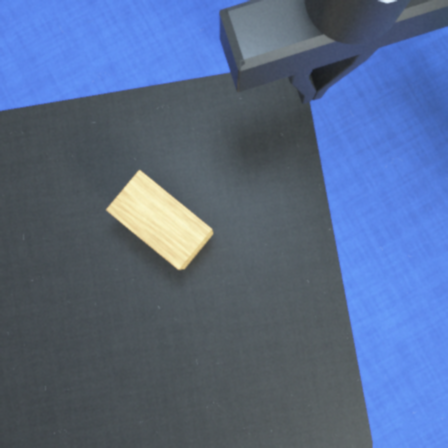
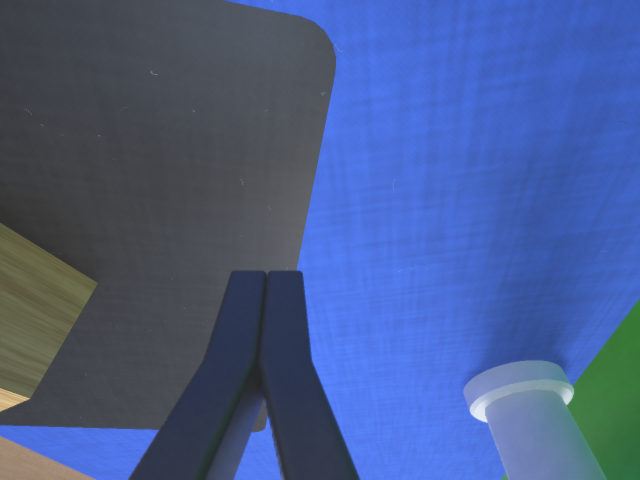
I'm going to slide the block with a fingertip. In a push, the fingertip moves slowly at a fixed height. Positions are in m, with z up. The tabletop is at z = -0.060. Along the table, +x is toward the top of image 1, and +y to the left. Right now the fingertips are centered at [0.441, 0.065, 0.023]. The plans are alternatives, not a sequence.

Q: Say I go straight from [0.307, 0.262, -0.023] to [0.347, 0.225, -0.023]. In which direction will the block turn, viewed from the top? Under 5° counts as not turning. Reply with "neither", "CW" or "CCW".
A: CW

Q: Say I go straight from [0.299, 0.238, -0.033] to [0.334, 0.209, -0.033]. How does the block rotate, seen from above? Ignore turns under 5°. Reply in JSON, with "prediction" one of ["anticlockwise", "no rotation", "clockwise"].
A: {"prediction": "clockwise"}

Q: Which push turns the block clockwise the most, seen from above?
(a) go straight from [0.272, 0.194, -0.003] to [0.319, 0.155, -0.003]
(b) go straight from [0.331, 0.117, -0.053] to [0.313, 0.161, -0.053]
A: (b)

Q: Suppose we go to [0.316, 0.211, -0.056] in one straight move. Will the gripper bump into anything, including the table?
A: Yes.

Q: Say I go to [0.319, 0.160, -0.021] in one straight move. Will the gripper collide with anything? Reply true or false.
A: true

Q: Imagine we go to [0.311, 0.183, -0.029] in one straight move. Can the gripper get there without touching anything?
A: No
